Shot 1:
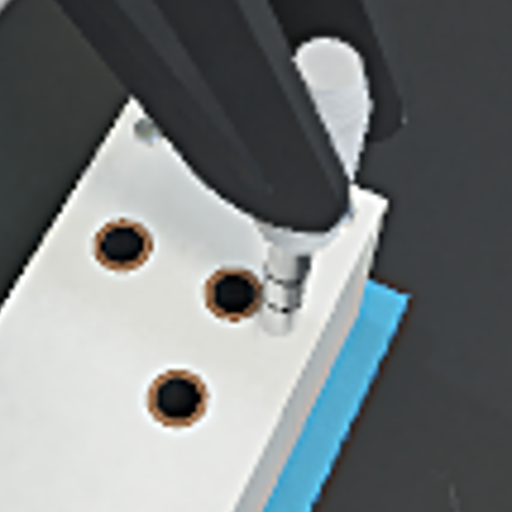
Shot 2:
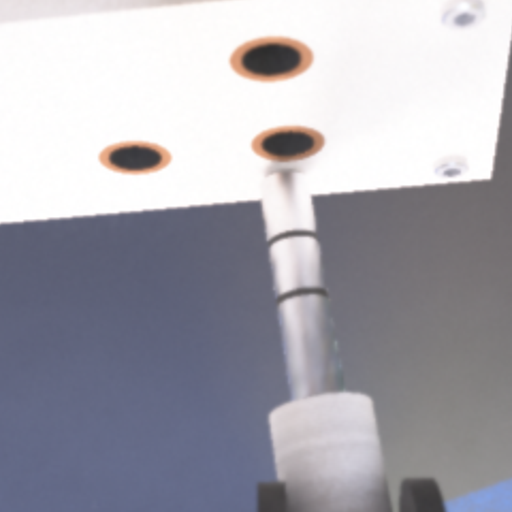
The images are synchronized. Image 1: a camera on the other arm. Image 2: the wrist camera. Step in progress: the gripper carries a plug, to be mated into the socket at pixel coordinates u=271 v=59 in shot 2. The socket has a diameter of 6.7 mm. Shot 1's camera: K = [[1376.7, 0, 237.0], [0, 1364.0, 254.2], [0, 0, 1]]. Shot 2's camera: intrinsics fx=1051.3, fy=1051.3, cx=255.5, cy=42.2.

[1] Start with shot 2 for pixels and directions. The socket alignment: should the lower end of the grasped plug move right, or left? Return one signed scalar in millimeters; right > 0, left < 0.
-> 0

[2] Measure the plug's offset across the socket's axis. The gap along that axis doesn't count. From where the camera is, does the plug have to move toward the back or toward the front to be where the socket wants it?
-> front

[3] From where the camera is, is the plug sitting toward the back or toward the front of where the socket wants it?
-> back
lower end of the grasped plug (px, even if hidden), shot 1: [277, 321]
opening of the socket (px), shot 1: [122, 245]
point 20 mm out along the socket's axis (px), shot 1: [115, 182]
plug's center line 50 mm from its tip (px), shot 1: [315, 127]
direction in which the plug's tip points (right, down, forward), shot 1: [-0.07, 0.52, 0.85]
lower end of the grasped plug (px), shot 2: [282, 176]
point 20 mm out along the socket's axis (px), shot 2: [281, 229]
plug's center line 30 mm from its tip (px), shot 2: [320, 409]
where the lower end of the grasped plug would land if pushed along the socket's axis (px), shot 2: [282, 174]
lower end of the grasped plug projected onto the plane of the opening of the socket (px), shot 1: [277, 322]
